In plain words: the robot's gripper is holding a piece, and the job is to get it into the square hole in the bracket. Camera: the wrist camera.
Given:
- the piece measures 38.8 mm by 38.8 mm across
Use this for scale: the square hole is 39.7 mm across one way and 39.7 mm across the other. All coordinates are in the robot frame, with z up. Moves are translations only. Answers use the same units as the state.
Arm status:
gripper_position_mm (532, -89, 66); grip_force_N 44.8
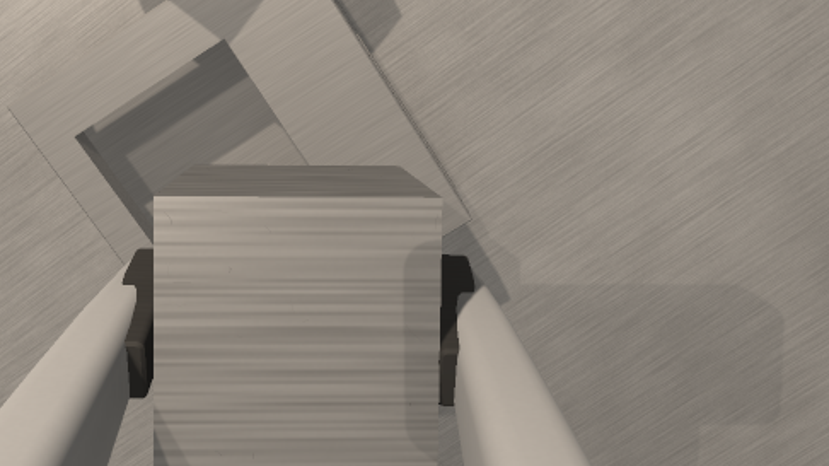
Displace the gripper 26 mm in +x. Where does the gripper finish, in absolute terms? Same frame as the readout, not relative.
(558, -89, 66)
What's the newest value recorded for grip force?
44.8 N
